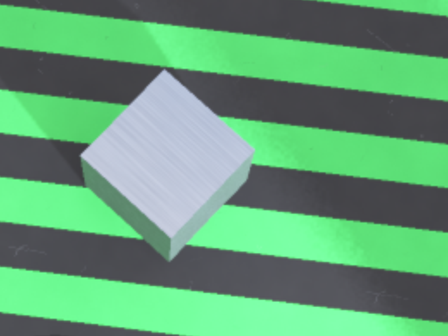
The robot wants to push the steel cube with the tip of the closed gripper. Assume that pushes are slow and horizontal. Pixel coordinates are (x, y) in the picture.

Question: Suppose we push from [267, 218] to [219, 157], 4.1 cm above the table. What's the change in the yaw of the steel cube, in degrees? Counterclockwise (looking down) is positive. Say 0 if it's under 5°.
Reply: 13
